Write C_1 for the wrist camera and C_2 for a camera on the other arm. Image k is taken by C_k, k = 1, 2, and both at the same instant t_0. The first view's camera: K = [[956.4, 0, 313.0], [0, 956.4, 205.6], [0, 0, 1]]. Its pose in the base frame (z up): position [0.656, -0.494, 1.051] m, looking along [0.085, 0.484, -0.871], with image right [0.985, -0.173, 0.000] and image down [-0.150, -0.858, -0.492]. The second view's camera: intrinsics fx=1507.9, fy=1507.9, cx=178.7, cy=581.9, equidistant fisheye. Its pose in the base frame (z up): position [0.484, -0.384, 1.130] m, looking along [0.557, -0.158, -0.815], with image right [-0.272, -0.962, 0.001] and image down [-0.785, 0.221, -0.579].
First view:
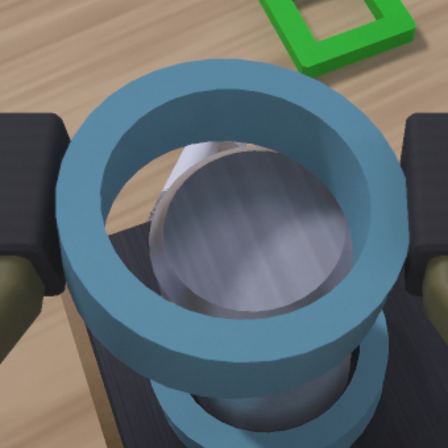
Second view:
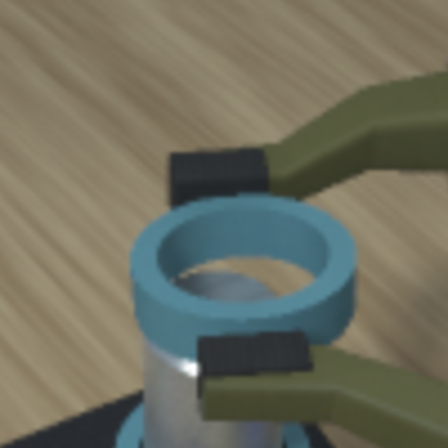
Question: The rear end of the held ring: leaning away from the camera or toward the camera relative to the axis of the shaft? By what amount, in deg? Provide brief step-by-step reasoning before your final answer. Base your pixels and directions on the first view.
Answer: If it were straight, the held ring would be seen about 28° from end-on
It's seen about 30° from end-on
Its rear end leans 30 - 28 = 2° away from the camera, so its leading end points toward the camera
Final answer: away, 2°

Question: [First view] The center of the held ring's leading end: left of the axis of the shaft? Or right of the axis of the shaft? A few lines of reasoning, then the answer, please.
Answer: Leading end at [230, 243], shaft at [254, 227]
Gap along the axis ≈ 4.3 mm
Pushed straight on, it lands at [233, 260]
Its miss has a component of 25.6 px left
Scale that way ≈ 8.5 px/mm
Offset = 25.6 / 8.5 = 3.0 mm
Final answer: left

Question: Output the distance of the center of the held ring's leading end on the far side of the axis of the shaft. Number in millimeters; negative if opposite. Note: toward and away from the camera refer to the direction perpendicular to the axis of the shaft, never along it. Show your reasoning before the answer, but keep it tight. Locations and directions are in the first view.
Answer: The first view: leading end at [230, 243], shaft at [254, 227]
The second view: leading end at [244, 303], shaft at [216, 313]
Let g be the gap along the axis, d the offset away from the first view's camera, and s the offset to the right in the first view
s ≈ -3.0 mm
In the first view it looks -1.5 mm out along the axis: 0.48 g + 0.88 d + 0.02 s = -1.5
In the second view it looks 1.8 mm out along the axis: 0.71 g - 0.2 d + 0.67 s = 1.8
Solving: g = 4.3 mm, d = -4.0 mm
Final answer: -4.0
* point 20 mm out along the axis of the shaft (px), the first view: [244, 133]
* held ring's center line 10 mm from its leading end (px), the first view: [238, 196]
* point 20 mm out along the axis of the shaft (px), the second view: [219, 224]
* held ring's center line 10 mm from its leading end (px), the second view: [243, 253]
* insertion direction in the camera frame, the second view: [0.00, 0.58, 0.82]
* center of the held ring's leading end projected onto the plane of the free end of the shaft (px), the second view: [244, 321]

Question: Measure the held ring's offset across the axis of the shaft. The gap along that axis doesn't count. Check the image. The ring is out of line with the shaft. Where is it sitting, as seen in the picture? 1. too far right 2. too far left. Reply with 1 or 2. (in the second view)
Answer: 1

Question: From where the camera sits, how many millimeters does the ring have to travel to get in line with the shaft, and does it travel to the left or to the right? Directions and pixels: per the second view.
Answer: 4.6 mm, to the left
